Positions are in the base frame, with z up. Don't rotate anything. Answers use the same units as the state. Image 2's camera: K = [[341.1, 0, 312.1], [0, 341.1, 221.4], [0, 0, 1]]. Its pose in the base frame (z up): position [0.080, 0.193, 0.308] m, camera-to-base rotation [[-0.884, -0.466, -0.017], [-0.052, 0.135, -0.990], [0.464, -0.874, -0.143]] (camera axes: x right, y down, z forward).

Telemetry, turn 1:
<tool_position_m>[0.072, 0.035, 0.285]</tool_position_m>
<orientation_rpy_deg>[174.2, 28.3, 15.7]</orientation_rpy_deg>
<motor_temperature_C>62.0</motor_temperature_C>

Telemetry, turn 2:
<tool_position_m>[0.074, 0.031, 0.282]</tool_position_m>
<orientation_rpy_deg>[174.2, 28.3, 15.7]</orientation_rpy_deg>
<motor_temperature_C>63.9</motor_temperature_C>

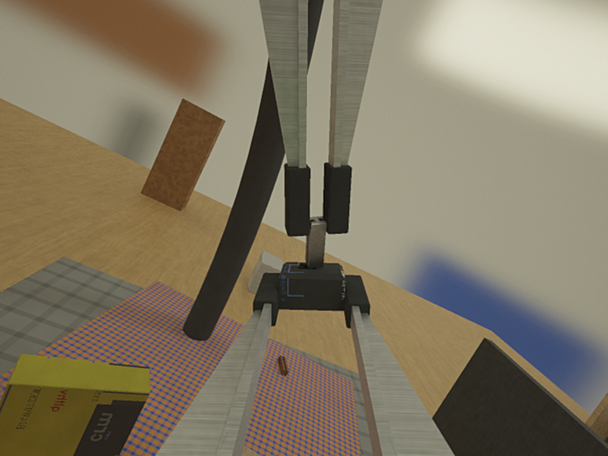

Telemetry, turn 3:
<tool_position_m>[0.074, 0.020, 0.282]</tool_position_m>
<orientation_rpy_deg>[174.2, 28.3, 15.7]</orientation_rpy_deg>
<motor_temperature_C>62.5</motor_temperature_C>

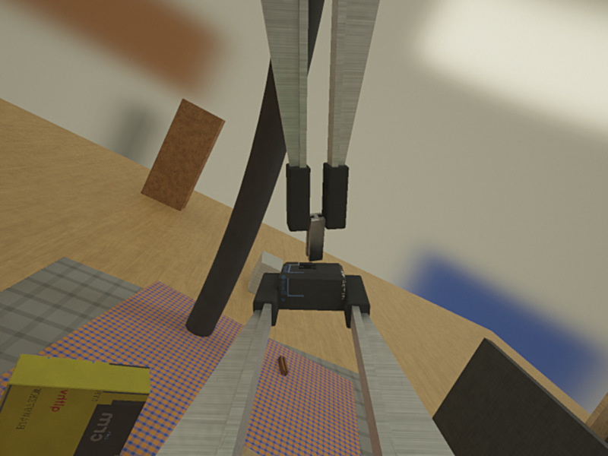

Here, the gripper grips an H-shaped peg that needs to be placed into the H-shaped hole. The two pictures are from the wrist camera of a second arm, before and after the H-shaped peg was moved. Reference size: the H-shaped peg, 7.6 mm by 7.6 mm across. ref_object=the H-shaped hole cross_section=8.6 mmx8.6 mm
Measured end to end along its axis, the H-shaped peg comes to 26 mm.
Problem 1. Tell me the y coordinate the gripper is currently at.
0.020 m
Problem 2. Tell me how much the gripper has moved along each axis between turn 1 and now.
[0.002, -0.015, -0.003]
